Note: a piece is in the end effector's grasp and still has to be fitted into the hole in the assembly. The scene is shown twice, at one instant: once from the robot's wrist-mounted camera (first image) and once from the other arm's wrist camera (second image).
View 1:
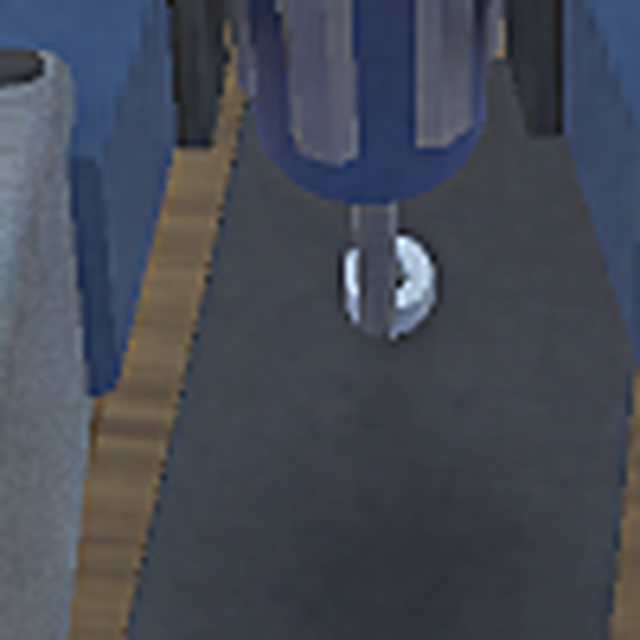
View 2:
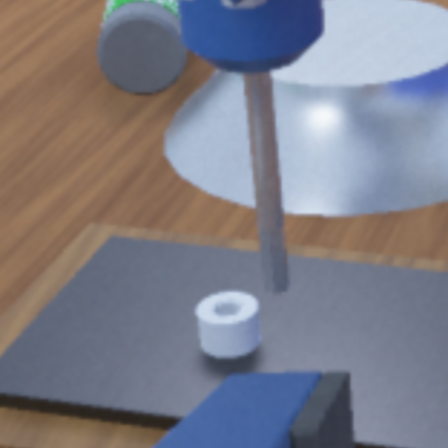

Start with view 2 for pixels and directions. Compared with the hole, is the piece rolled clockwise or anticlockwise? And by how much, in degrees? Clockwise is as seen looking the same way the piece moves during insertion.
Hard to tell from this view: somewhere between 23 degrees clockwise and 17 degrees anticlockwise. A closer look or another angle would help.

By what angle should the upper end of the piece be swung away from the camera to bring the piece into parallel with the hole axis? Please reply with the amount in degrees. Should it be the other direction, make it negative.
0

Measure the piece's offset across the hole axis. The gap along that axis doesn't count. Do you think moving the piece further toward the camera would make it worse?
Yes

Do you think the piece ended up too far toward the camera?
Yes
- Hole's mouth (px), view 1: (387, 272)
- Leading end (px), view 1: (378, 322)
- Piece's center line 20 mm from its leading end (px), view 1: (374, 216)
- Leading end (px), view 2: (277, 288)
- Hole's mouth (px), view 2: (227, 307)
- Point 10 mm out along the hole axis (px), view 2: (220, 244)
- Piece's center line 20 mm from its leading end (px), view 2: (264, 155)
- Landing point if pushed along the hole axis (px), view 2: (279, 312)
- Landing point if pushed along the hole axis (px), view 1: (379, 341)

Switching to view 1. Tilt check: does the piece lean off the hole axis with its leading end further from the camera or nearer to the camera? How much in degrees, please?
0 degrees
